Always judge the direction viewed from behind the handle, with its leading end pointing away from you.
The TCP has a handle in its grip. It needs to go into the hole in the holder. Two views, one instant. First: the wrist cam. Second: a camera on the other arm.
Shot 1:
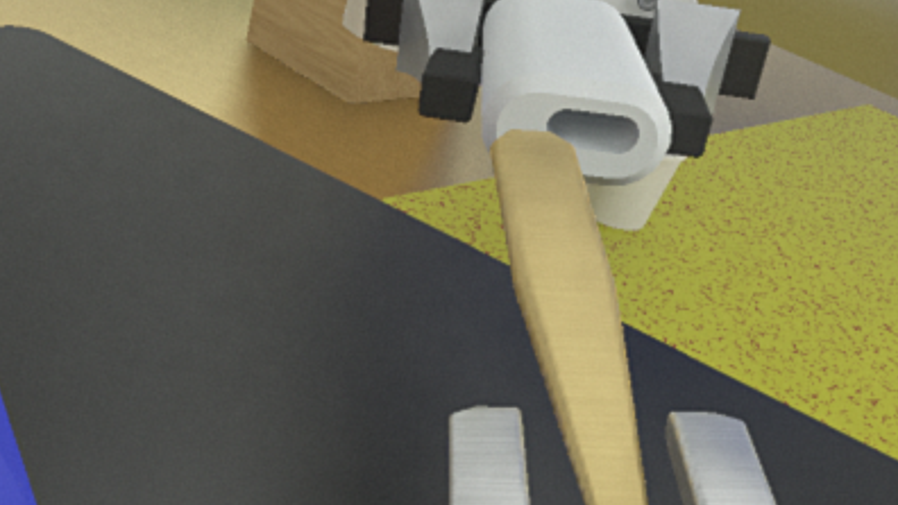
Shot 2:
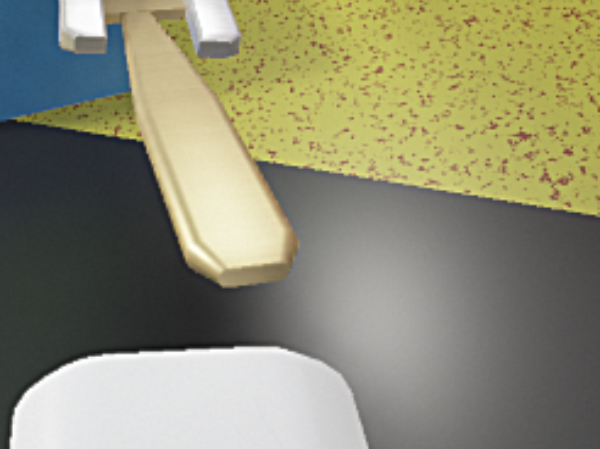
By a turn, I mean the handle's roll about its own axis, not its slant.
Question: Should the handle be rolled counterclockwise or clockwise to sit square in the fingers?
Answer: Counterclockwise
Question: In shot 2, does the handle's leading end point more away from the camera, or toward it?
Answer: Toward
